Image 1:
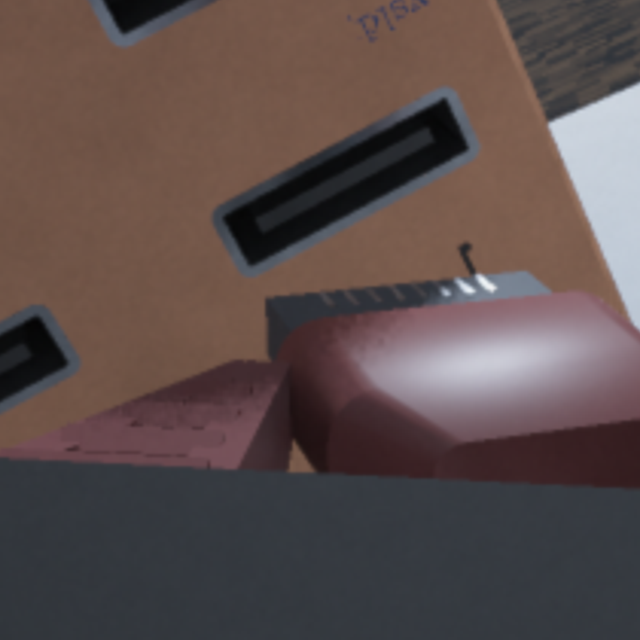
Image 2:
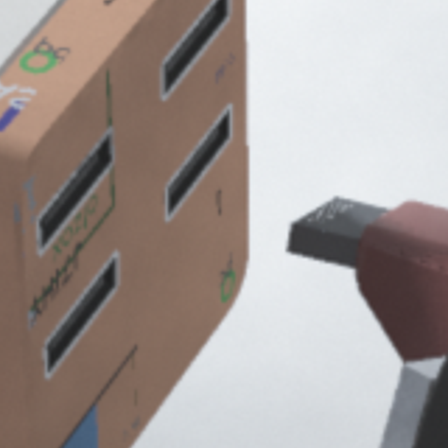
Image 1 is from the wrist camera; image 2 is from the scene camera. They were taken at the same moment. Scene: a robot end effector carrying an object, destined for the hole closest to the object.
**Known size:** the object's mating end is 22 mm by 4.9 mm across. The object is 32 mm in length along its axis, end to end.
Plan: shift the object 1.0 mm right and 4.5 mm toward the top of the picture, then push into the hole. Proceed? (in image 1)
Not yet. Swing the object's back end 3° left, pivoting on its leading end. Roll it 26° counterclockwise, as seen from its back end. Then make that move, and slide it straight in.
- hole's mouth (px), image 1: (347, 182)
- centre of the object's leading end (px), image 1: (398, 311)
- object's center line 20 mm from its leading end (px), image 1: (486, 403)
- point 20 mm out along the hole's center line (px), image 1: (407, 255)
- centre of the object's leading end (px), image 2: (310, 223)
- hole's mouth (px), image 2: (198, 162)
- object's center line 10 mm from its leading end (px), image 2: (370, 238)
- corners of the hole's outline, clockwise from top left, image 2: (229, 108), (229, 136), (167, 217), (166, 188)
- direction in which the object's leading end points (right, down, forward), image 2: [-0.93, -0.22, 0.29]
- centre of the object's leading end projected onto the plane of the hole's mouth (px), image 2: (191, 190)
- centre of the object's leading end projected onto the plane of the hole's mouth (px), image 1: (338, 231)
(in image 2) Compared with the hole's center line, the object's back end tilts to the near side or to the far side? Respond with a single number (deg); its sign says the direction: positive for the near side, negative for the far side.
-2
